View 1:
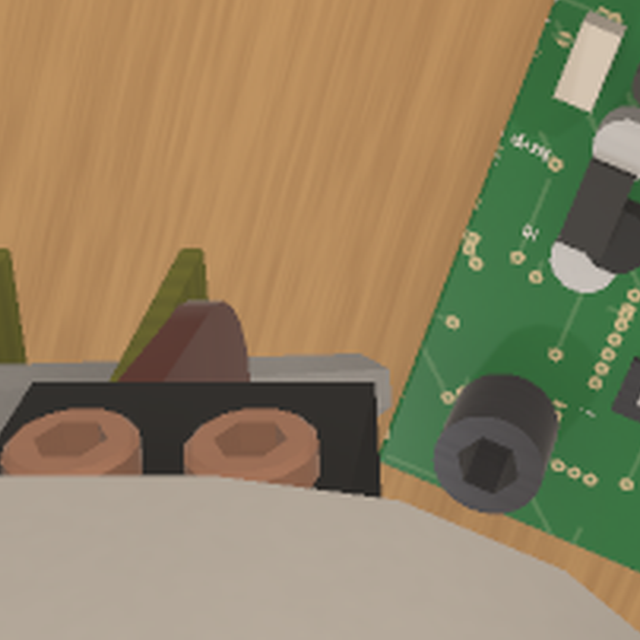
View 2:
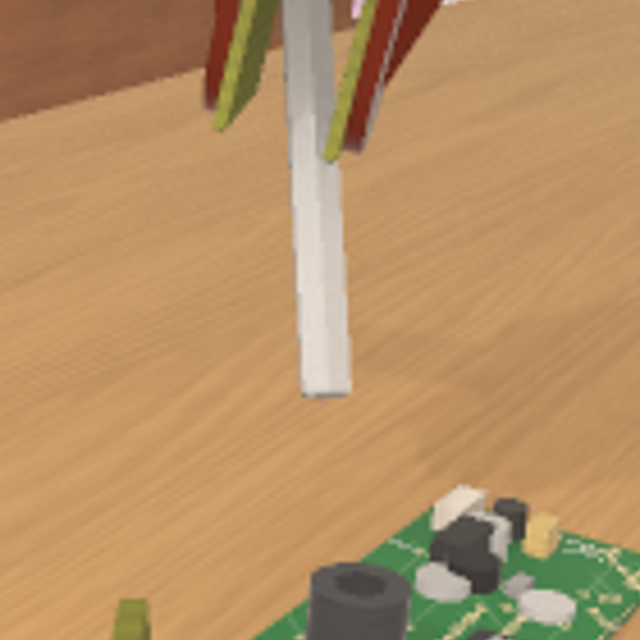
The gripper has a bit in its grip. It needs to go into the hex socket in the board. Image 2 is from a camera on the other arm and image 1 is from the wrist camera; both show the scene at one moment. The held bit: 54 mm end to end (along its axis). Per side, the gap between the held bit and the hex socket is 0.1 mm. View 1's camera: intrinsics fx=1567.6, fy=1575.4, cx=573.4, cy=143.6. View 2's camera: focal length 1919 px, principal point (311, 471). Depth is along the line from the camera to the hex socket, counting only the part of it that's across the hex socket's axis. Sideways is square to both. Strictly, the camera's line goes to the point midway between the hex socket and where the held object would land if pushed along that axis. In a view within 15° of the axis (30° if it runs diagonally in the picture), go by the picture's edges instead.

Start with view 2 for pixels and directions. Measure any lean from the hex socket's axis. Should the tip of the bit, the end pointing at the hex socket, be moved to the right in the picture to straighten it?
No
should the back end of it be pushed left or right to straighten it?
right
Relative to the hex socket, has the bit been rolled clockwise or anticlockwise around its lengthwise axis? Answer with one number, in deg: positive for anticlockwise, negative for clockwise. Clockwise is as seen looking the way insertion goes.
3.5
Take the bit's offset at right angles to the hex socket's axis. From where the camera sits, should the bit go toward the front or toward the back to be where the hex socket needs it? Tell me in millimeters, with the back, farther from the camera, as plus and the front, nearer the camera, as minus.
-18 mm
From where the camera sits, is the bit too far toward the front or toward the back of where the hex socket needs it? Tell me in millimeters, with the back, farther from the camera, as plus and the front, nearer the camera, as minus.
+18 mm
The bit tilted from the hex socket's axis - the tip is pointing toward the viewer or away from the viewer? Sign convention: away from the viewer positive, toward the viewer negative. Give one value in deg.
-27.4
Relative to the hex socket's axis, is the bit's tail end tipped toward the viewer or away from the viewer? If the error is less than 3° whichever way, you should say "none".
away
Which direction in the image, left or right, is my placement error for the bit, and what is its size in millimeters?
Left, 6 mm
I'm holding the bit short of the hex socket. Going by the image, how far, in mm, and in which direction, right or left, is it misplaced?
6 mm, left
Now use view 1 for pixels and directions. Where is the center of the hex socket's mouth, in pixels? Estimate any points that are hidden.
(488, 465)
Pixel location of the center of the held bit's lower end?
(364, 390)
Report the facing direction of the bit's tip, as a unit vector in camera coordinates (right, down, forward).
[0.33, 0.11, 0.94]
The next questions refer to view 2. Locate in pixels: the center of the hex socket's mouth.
(361, 584)
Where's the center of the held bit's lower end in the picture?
(326, 396)
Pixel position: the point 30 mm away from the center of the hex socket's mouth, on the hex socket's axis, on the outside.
(388, 334)
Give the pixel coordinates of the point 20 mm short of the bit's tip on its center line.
(317, 231)
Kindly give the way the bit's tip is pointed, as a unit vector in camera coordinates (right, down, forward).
[0.05, 0.99, -0.09]
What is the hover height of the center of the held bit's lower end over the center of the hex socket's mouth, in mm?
16
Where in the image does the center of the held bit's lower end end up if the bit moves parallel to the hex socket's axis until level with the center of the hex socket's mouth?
(314, 516)
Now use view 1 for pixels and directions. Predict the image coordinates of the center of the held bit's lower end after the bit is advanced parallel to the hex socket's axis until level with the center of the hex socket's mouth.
(409, 310)
